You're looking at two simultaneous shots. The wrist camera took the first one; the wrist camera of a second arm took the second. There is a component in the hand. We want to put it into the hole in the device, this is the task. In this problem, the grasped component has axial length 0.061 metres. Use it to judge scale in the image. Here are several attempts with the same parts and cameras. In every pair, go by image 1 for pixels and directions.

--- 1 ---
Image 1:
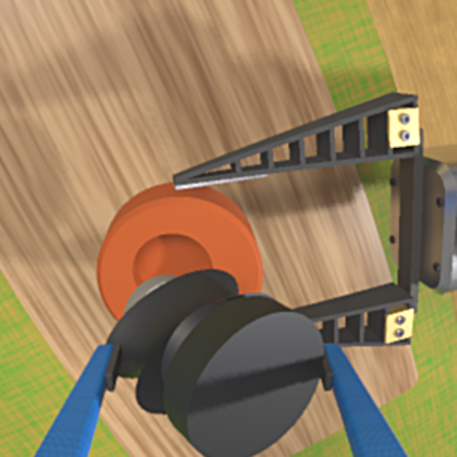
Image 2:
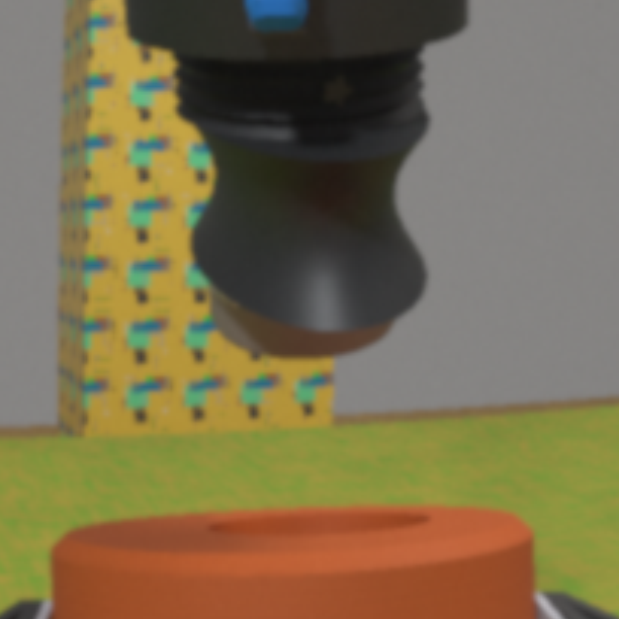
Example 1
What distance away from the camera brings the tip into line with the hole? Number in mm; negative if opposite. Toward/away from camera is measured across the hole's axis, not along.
-1.6
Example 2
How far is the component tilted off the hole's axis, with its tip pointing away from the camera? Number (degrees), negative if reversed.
6
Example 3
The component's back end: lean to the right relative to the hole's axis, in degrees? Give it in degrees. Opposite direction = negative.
31
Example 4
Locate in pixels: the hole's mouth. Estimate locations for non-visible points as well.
(172, 271)
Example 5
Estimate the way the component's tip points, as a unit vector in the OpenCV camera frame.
[-0.56, -0.25, 0.79]

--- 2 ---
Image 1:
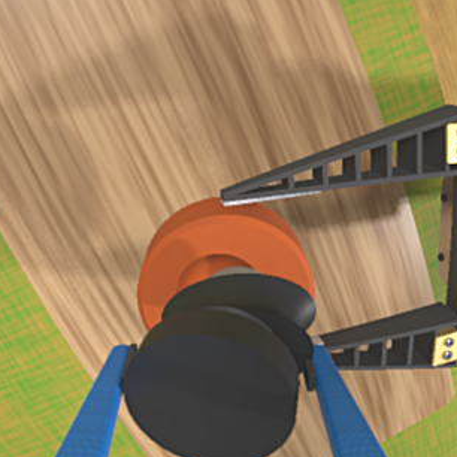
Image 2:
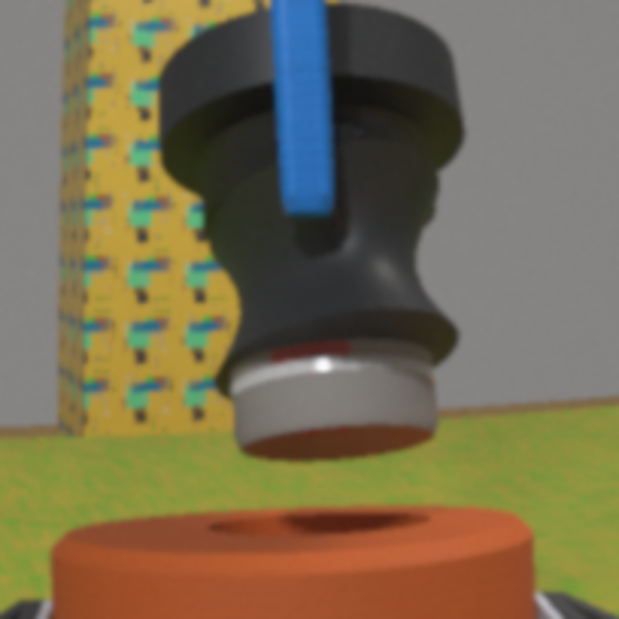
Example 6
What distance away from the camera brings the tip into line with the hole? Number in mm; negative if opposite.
2.6
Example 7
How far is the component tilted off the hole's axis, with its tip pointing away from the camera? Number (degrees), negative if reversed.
-1
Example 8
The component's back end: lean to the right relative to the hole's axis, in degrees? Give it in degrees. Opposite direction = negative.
-12
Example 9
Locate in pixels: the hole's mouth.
(219, 293)
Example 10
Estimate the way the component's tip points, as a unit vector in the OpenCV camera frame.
[0.21, -0.37, 0.91]

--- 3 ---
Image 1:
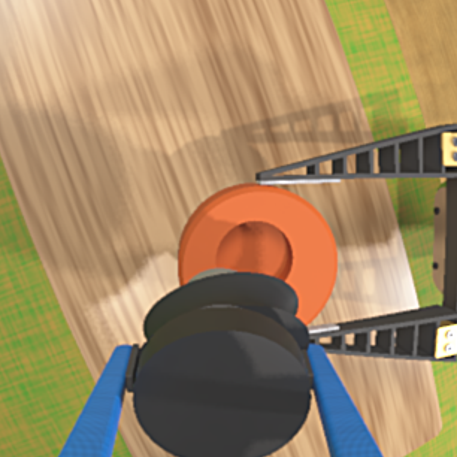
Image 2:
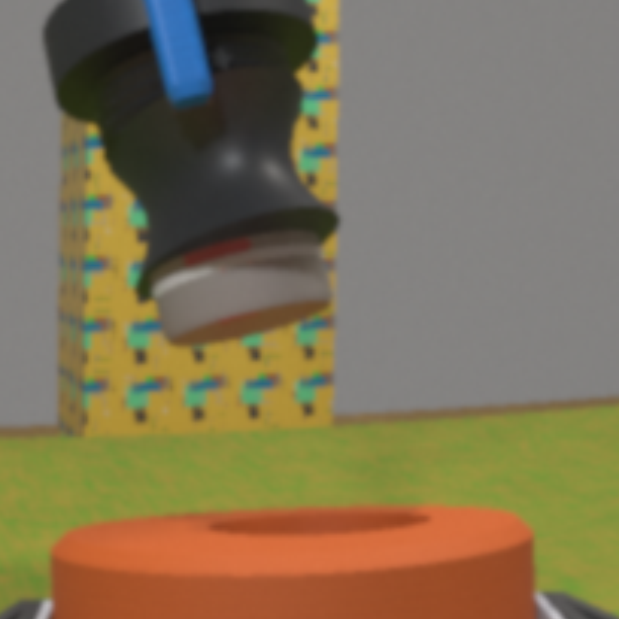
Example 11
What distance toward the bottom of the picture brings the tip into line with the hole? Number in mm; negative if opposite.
-9.4
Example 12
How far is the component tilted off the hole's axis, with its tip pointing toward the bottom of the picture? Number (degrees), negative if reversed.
-12
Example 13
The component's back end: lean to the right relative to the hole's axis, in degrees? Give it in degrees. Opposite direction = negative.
-4
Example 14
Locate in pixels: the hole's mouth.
(254, 259)
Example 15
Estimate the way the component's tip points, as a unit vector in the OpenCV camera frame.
[0.00, -0.34, 0.94]

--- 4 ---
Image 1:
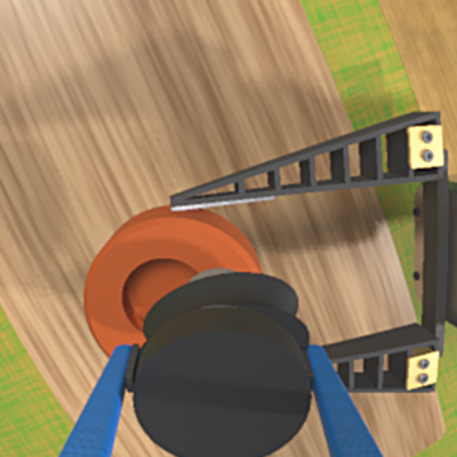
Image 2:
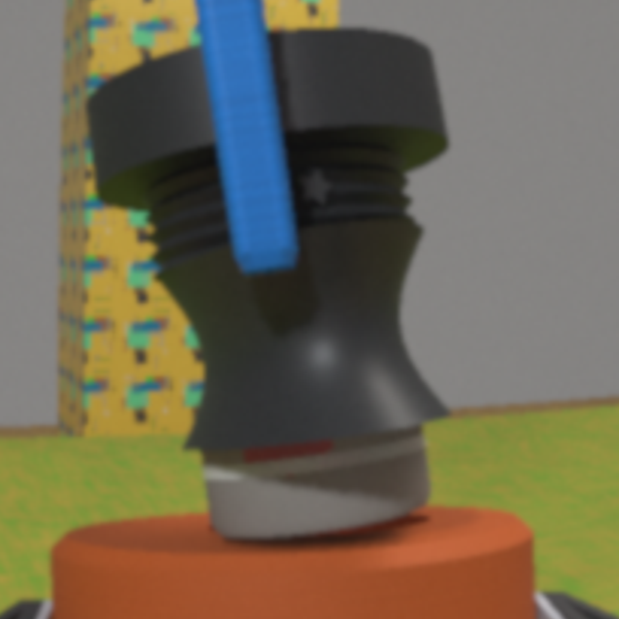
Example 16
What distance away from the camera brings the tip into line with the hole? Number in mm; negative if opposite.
3.9
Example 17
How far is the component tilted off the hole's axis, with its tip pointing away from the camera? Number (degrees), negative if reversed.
-6
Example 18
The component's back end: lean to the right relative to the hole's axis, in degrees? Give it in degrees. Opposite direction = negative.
2
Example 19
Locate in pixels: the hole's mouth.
(165, 300)
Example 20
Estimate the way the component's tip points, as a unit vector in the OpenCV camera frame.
[0.00, -0.34, 0.94]

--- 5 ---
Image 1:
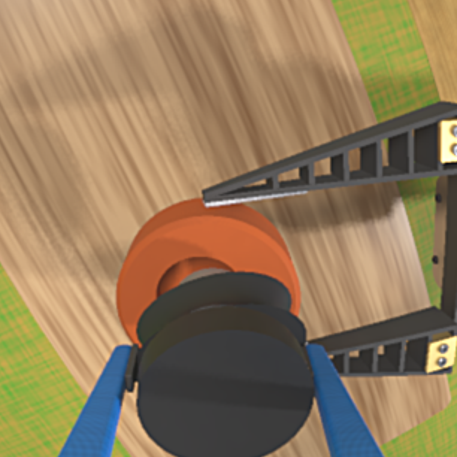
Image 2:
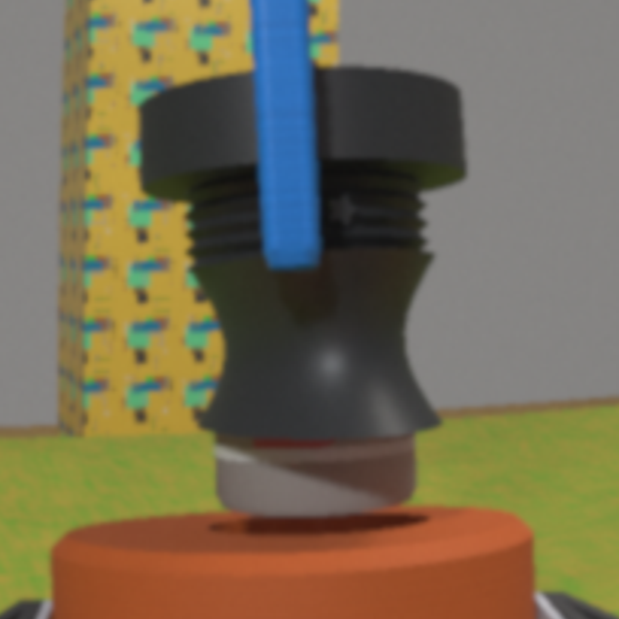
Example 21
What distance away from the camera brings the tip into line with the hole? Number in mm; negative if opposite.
-0.1
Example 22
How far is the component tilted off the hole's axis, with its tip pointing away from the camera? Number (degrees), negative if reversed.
0
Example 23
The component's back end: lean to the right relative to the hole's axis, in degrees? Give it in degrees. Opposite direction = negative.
4
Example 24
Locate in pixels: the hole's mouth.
(200, 297)
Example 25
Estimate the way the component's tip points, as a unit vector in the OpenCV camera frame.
[-0.07, -0.34, 0.94]

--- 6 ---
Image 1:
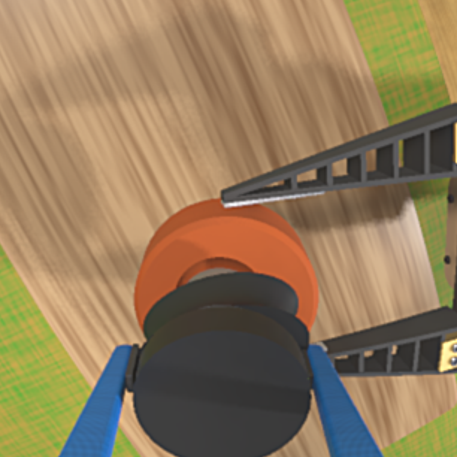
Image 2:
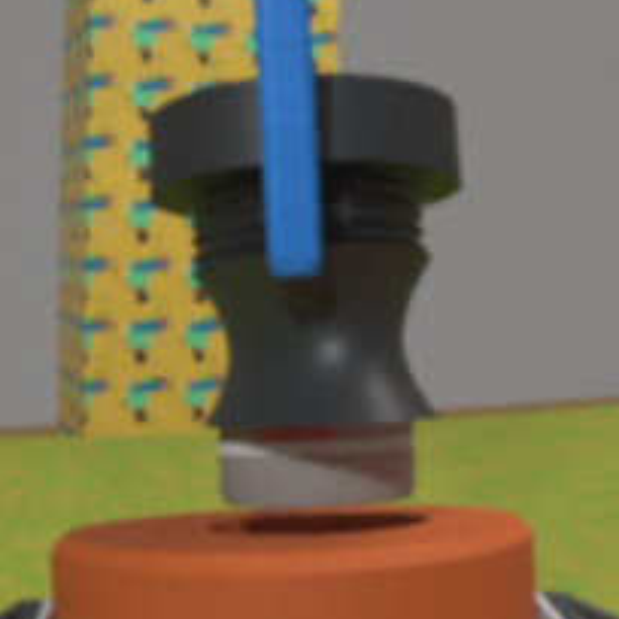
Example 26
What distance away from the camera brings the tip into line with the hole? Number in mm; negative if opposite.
0.0
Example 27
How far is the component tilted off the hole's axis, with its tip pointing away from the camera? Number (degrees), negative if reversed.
0
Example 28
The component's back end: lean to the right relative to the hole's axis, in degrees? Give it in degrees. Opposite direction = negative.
0
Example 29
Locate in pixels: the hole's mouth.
(219, 298)
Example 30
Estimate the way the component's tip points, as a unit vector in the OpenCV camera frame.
[0.00, -0.34, 0.94]
